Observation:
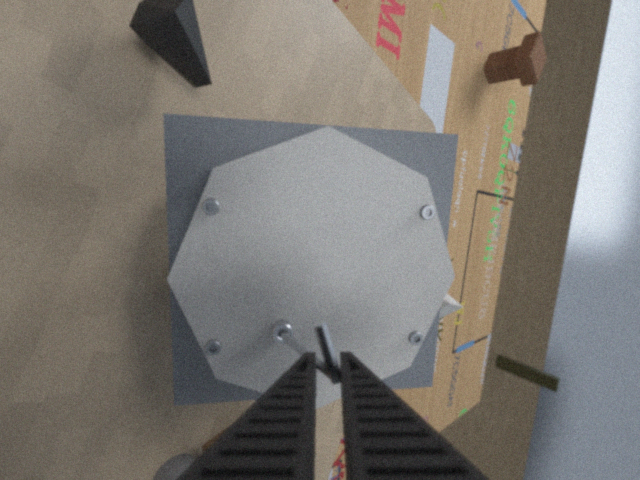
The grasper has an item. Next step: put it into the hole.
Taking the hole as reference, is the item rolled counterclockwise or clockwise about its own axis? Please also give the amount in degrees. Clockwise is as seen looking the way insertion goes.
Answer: Unclear from this view: somewhere between 10° counterclockwise and 40° counterclockwise. A closer look or another angle would help.
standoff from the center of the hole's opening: 7.0 mm

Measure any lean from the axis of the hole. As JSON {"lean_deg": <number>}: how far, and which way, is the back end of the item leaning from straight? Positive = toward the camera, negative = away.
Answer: {"lean_deg": 9}
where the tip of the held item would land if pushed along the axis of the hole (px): (283, 327)

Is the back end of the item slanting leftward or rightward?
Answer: It slants rightward.

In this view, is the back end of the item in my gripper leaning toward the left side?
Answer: No
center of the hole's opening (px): (282, 334)

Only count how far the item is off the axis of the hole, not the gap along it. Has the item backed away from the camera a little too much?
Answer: No

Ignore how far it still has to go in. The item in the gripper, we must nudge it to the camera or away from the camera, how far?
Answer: Away from the camera, 2.6 mm.
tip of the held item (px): (284, 336)
